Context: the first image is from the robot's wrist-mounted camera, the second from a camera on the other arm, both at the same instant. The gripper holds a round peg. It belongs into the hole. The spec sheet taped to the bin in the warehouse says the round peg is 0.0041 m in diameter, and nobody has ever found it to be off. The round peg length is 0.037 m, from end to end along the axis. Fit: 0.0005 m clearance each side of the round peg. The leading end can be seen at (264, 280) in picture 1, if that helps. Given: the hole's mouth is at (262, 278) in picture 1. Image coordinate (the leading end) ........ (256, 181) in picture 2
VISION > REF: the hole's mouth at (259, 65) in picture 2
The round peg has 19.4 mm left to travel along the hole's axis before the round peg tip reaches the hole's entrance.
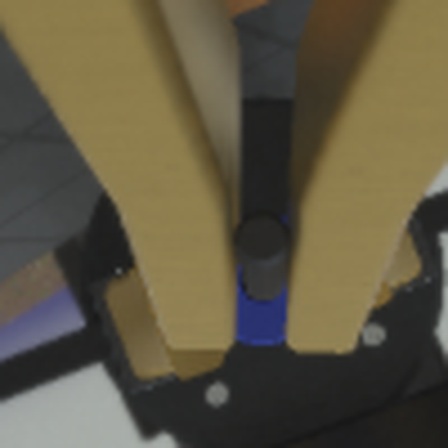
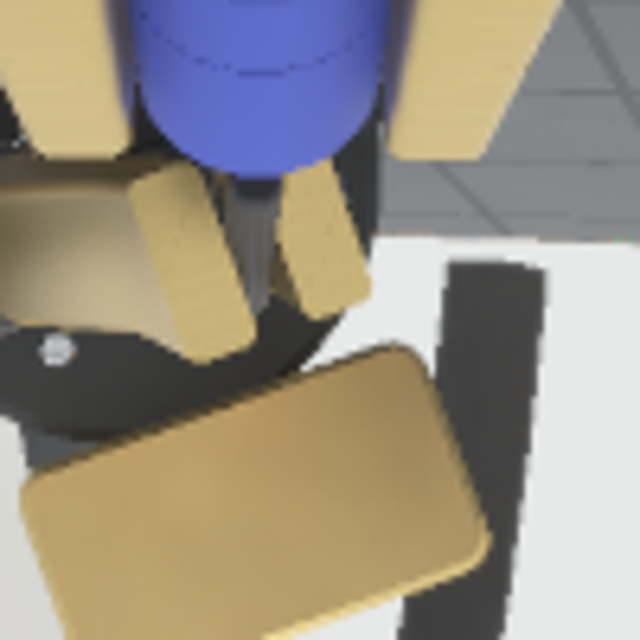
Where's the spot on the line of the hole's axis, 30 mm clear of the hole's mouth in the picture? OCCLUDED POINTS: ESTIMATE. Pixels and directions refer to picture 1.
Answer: (262, 278)
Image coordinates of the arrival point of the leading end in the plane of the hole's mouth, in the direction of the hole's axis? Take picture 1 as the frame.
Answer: (264, 280)
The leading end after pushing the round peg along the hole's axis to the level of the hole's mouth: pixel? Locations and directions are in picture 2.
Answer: (257, 69)
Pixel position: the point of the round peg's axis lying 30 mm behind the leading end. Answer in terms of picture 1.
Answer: (262, 248)
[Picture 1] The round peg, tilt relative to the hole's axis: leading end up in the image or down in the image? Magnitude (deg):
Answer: Down, 5°
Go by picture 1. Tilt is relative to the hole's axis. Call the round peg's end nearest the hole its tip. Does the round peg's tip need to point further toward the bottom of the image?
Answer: No
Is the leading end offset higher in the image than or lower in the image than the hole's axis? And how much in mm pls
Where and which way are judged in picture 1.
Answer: 0 mm
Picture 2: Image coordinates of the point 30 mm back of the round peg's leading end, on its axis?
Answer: (247, 279)
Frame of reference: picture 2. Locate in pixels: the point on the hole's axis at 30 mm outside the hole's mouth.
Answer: (257, 228)
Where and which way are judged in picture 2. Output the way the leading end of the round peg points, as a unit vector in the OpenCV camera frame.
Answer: [0.06, -0.18, -0.98]
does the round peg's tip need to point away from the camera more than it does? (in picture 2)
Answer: yes
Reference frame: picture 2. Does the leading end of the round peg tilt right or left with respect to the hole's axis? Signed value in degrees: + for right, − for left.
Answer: 1
